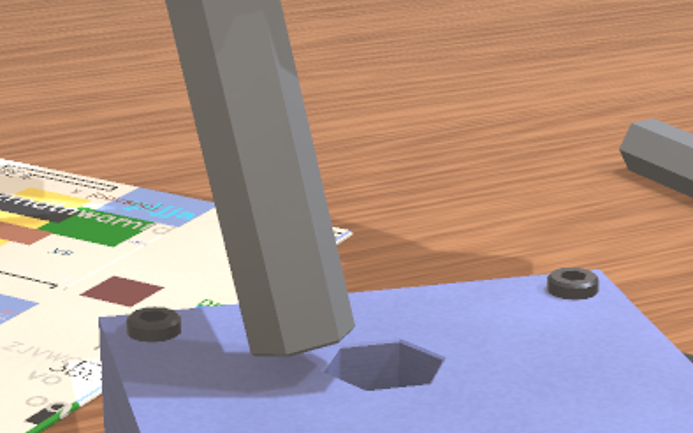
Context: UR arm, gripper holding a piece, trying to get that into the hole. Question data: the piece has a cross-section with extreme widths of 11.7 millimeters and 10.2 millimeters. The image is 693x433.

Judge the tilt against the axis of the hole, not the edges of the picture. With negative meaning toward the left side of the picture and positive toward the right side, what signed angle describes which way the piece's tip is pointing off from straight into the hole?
+13°

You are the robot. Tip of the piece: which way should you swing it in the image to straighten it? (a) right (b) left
b

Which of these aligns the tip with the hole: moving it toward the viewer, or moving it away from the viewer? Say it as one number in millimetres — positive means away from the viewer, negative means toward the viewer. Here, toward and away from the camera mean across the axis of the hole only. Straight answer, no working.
2.1

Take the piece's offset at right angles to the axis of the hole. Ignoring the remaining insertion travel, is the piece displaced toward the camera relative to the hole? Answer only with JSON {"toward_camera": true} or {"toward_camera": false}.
{"toward_camera": true}

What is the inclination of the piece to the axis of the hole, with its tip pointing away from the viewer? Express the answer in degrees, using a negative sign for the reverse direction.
-12

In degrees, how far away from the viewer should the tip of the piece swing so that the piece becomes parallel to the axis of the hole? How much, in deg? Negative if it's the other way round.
12
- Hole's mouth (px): (383, 364)
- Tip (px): (304, 343)
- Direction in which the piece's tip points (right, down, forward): [0.21, 0.95, 0.22]
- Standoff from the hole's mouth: 3.4 mm
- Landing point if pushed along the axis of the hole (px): (304, 371)
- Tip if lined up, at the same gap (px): (384, 335)
